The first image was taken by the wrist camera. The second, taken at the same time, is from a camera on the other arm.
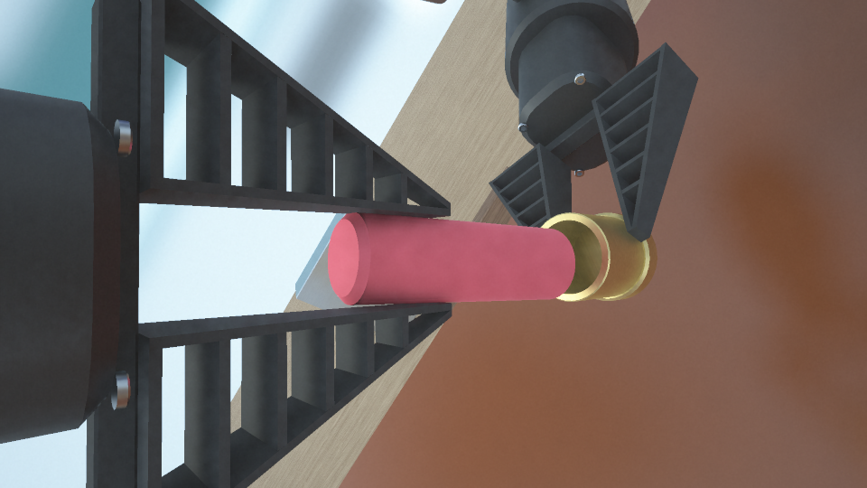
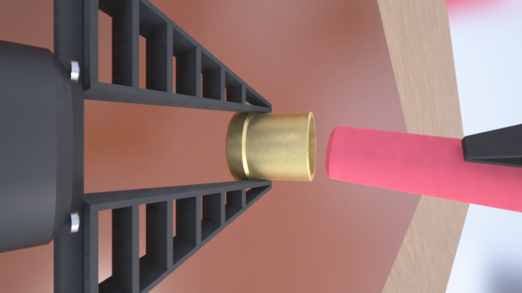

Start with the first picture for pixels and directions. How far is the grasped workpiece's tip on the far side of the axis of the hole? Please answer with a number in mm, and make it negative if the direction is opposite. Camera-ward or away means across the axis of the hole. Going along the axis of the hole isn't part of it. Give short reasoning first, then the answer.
The first picture: tip at (551, 263), hole at (567, 257)
The second picture: tip at (330, 151), hole at (312, 146)
Let g be the gap along the axis, d the offset away from the first picture's camera, and s the offset downward in the first picture
s ≈ 2.2 mm
In the first picture it looks 5.1 mm out along the axis: 0.52 g + 0.86 d - 0.01 s = 5.1
In the second picture it looks 7.7 mm out along the axis: 0.99 g - 0.05 d + 0.1 s = 7.7
Solving: g = 7.6 mm, d = 1.3 mm
Answer: 1.3

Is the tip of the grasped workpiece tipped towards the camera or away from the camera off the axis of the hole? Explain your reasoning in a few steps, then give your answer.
If it were straight, the grasped workpiece would be seen about 33° from end-on
It's seen about 43° from end-on
Its tail end leans 43 - 33 = 10° away from the camera, so its tip points towards the camera
Answer: towards
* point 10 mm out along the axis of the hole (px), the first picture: (550, 257)
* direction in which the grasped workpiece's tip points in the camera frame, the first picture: [0.83, 0.04, 0.56]
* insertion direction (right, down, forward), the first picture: [0.72, 0.01, 0.69]
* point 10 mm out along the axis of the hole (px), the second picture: (335, 146)
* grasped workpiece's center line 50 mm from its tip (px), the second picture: (465, 170)
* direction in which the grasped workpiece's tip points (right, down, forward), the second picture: [-0.92, -0.14, 0.38]
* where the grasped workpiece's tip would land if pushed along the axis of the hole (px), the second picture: (312, 151)
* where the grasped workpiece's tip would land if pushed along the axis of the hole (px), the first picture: (563, 263)

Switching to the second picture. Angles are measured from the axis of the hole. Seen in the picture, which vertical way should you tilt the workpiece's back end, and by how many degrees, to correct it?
Up, 8°
